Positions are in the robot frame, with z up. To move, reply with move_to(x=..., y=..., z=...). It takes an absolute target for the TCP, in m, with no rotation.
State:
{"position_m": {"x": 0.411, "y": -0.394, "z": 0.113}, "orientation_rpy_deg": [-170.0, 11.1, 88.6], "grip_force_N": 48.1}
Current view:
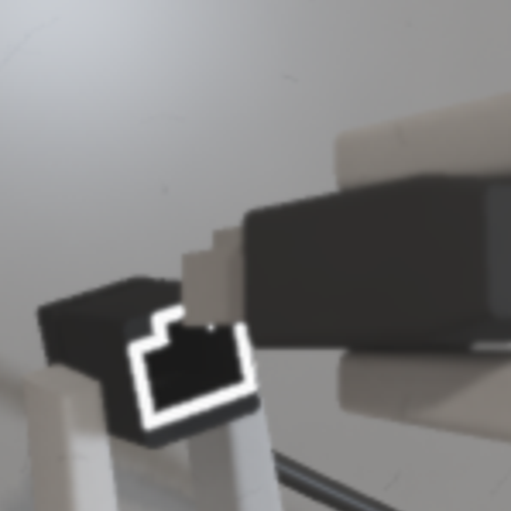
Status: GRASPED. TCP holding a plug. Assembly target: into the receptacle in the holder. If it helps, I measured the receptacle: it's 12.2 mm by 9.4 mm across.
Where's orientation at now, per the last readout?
[-170.0, 11.1, 88.6]
